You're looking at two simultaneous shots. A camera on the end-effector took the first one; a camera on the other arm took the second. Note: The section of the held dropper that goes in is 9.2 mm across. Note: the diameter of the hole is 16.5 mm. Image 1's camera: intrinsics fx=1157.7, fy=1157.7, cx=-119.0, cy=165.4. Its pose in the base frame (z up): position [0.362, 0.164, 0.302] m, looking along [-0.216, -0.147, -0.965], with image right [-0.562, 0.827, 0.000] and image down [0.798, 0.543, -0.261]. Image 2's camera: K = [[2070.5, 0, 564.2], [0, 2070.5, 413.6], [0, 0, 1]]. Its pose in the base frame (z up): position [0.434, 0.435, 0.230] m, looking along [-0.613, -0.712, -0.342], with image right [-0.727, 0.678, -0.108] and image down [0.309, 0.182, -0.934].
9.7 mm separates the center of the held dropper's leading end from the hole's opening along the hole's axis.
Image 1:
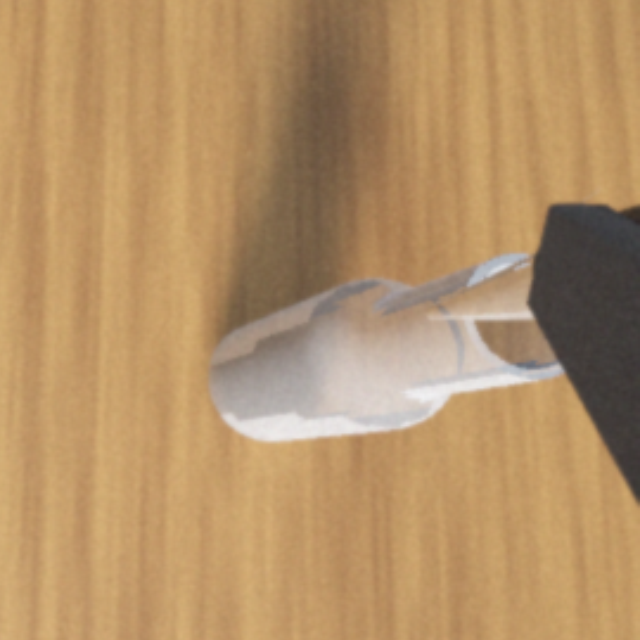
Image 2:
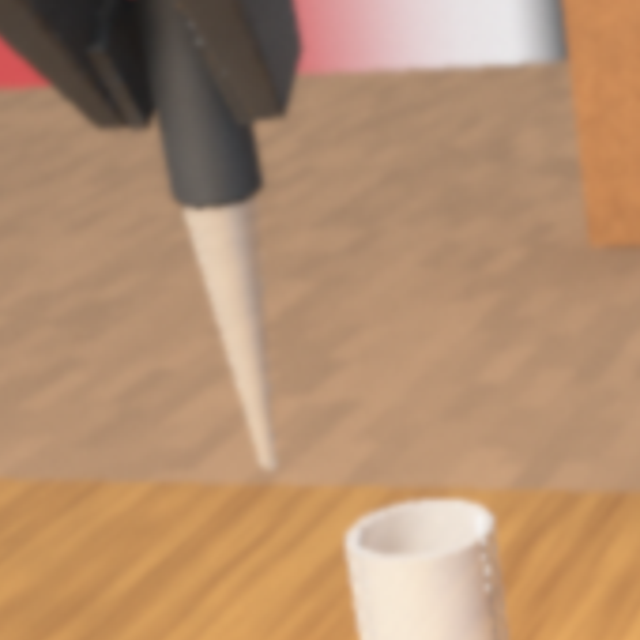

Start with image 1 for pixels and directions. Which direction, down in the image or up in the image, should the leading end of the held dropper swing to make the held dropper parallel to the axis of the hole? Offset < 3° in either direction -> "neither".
neither

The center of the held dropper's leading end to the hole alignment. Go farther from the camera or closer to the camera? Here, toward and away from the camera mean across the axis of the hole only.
Farther

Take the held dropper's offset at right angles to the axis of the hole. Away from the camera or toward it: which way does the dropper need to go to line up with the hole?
away
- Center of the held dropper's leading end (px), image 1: [431, 312]
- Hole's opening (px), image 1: [526, 315]
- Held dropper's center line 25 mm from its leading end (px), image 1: [524, 290]
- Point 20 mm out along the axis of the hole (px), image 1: [604, 295]
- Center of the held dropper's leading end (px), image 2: [269, 466]
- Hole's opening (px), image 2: [419, 529]
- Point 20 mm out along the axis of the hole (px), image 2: [398, 386]
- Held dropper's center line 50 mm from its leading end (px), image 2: [200, 92]
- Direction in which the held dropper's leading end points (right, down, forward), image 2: [0.12, 0.92, 0.37]
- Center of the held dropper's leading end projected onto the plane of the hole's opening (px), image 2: [280, 533]
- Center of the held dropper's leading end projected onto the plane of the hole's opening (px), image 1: [402, 321]
